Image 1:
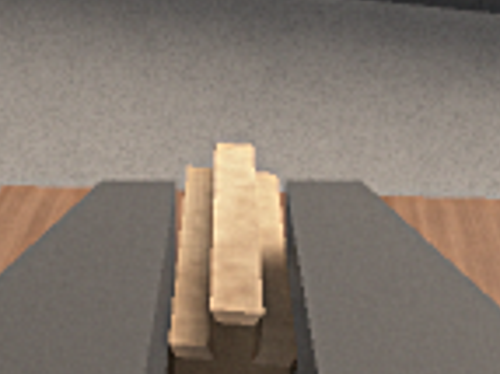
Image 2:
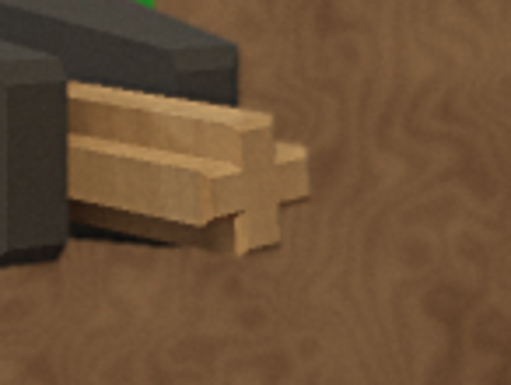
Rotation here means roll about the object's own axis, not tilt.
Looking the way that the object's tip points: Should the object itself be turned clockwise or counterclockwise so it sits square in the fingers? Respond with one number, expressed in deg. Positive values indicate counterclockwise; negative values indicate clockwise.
5
